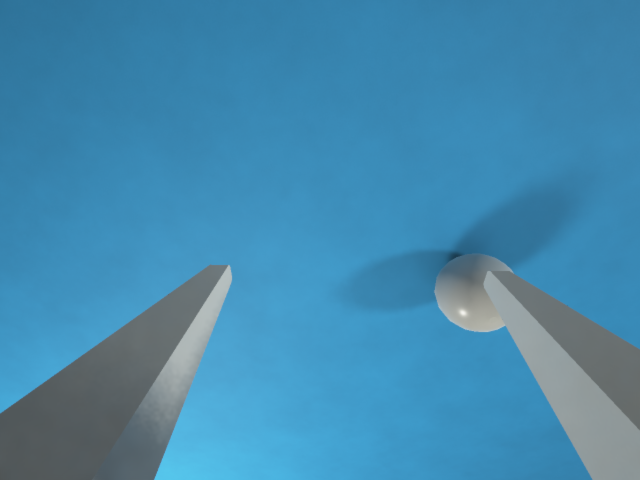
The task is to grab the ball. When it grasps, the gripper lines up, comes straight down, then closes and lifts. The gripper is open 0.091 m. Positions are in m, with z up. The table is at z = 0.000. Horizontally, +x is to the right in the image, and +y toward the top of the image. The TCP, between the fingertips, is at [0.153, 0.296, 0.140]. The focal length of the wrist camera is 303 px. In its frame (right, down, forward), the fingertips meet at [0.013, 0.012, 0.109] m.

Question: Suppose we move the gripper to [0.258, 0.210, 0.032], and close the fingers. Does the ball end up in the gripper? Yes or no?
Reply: Yes

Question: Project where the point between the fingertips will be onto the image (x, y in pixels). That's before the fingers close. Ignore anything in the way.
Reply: [472, 283]

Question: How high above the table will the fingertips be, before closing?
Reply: 0.032 m
